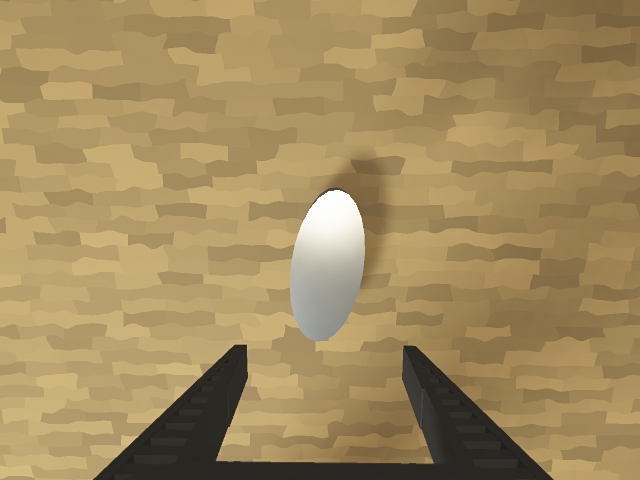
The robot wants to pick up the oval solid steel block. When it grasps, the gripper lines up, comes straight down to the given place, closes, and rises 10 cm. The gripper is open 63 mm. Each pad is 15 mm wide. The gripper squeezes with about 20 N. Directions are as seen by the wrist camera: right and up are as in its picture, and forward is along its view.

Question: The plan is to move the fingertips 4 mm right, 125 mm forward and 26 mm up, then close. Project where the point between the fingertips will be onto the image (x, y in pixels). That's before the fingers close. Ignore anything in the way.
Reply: (328, 272)

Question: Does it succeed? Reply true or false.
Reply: false
